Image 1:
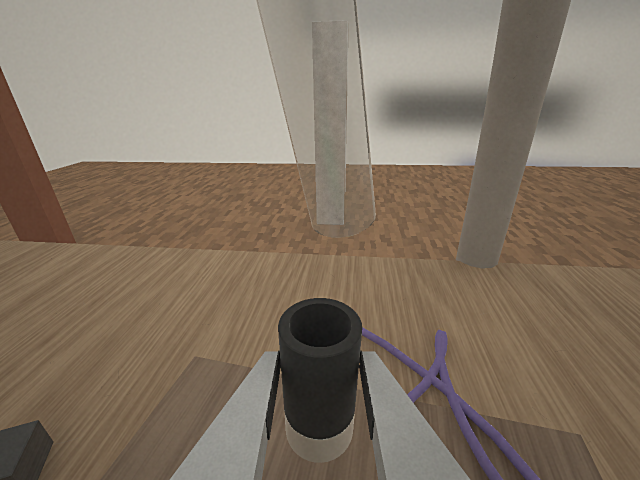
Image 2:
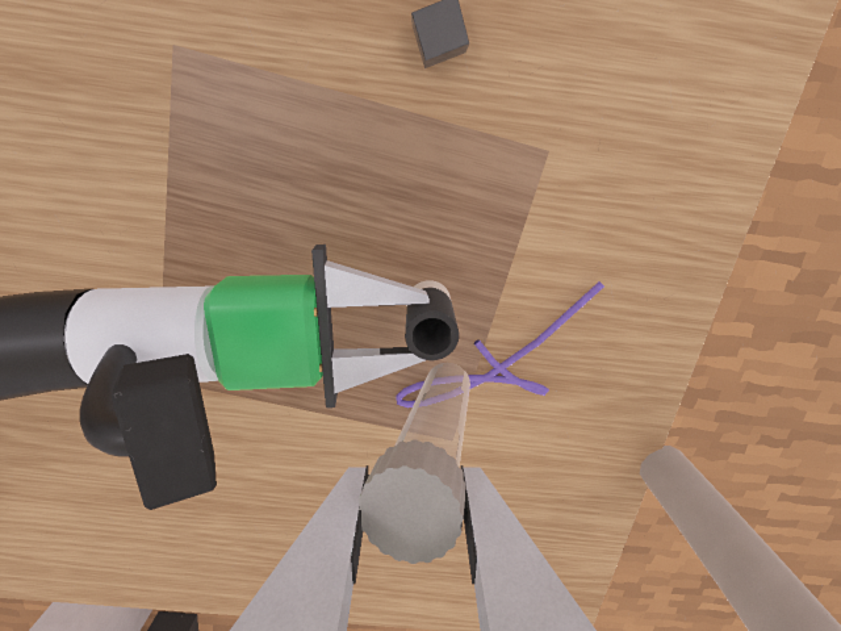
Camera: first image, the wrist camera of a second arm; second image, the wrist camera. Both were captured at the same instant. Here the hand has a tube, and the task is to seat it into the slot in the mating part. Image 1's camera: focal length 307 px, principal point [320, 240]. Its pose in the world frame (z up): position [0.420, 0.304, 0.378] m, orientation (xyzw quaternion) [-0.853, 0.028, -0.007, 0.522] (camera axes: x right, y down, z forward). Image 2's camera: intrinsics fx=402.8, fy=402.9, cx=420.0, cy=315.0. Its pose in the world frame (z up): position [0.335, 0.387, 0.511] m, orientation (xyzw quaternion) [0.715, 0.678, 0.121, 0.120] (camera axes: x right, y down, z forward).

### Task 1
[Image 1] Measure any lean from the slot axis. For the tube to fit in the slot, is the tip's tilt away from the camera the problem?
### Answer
Yes
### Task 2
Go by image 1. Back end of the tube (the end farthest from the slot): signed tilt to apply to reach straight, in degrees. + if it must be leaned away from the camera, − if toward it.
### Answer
11°
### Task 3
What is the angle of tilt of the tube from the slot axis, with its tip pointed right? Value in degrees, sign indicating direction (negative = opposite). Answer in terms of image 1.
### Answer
10
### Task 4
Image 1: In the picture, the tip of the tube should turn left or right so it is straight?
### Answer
left
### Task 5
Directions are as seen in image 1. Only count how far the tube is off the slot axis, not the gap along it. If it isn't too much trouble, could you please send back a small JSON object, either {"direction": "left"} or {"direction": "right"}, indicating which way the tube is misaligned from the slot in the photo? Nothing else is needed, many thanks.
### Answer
{"direction": "right"}
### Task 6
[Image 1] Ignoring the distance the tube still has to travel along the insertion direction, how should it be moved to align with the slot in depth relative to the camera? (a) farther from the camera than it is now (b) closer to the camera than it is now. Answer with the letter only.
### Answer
b
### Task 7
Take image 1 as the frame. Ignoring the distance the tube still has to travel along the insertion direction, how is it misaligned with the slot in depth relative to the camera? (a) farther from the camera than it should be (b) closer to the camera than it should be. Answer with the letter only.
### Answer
a
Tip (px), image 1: [343, 219]
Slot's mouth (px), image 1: [320, 323]
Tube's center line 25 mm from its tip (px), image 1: [331, 147]
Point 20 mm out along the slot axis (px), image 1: [320, 278]
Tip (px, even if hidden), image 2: [448, 383]
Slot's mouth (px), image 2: [432, 336]
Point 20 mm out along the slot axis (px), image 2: [433, 352]
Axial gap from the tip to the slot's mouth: 38.9 mm
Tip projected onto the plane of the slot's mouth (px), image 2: [443, 348]
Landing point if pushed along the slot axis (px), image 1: [339, 311]
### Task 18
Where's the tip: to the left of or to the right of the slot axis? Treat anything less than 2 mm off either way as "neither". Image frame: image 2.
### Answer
Right
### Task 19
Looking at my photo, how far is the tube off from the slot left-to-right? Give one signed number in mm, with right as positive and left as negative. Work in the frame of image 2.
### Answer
+5.6 mm
